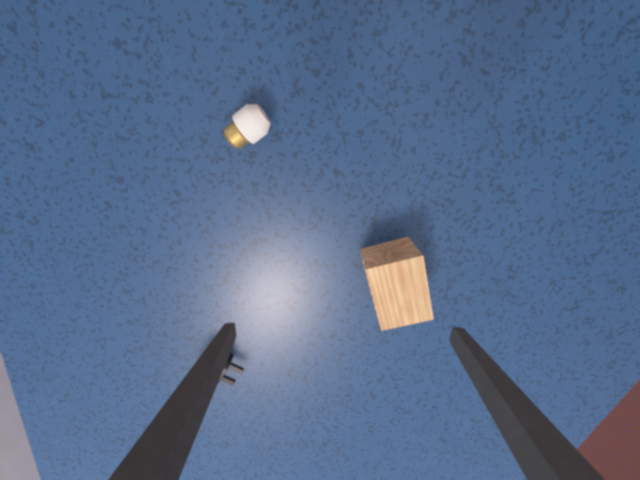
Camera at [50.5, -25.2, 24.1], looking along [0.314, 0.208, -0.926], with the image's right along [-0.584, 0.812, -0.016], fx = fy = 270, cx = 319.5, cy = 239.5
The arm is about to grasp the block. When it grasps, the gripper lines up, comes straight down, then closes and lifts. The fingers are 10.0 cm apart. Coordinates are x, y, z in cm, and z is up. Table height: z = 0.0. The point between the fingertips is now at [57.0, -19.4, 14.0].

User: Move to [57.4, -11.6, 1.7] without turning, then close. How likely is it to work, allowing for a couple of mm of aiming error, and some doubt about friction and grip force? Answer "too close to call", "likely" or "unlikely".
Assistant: likely

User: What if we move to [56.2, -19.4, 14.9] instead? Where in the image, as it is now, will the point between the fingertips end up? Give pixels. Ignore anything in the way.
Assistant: [355, 331]

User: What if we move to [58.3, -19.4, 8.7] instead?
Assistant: [326, 289]

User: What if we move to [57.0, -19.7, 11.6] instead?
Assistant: [336, 298]

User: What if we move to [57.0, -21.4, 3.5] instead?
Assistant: [315, 229]
